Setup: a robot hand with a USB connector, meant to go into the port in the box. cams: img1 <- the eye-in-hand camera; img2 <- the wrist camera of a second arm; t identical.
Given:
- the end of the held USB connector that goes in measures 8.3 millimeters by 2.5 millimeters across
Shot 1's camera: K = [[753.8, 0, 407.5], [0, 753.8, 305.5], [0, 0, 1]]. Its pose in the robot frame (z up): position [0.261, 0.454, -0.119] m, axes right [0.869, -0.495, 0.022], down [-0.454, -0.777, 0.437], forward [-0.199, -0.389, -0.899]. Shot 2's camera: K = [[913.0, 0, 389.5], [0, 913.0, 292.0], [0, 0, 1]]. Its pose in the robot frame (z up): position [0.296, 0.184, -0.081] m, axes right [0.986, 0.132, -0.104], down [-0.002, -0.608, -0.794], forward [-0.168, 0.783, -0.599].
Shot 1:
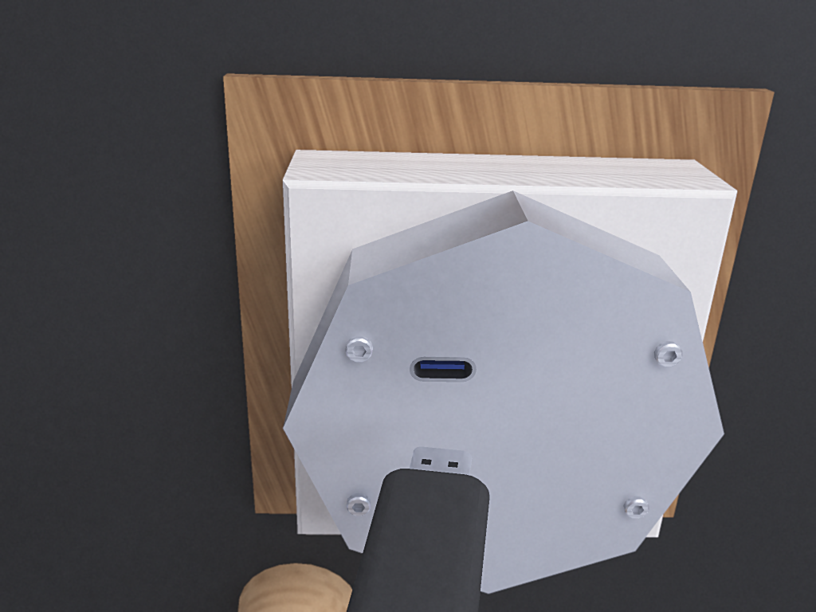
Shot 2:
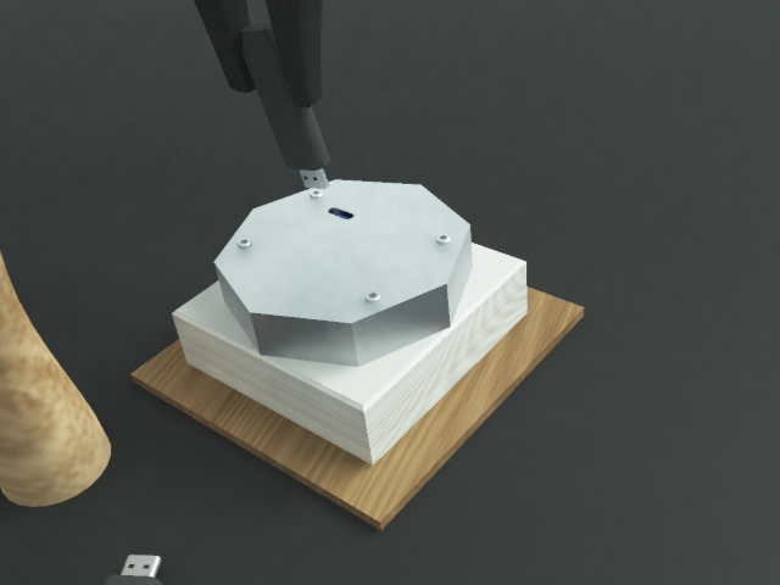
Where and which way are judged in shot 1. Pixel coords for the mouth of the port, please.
(442,369)
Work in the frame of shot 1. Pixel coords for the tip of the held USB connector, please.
(442,454)
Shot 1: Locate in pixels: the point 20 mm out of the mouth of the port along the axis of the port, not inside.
(452,449)
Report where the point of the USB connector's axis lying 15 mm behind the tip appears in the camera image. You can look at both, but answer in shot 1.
(427,533)
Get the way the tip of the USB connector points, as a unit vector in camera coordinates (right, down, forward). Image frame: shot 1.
[0.16, -0.49, 0.86]
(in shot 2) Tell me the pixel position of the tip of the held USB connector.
(317,186)
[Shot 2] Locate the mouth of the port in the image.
(340,213)
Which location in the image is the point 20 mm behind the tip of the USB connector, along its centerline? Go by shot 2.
(292,120)
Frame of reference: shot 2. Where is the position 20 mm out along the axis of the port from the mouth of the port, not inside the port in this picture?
(330,151)
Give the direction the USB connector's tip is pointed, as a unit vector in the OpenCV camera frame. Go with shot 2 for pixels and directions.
[0.28, 0.80, 0.53]
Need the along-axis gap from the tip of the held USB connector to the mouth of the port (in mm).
12.2
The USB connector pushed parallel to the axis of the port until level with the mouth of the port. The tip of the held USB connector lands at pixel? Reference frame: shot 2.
(323,224)
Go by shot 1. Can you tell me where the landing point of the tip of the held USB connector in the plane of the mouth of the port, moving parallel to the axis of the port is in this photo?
(437,406)
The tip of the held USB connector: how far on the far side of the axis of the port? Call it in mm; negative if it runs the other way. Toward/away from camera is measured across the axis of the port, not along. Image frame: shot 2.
-4.1
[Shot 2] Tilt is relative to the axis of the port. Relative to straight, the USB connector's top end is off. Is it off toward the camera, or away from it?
away
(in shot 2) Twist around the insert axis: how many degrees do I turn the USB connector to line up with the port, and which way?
2°, clockwise
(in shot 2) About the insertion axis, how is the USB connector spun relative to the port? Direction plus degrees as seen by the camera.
CCW 2°
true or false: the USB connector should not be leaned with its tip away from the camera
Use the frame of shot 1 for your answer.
false
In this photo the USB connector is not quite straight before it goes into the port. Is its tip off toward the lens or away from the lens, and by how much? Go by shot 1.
Toward the lens, 2°
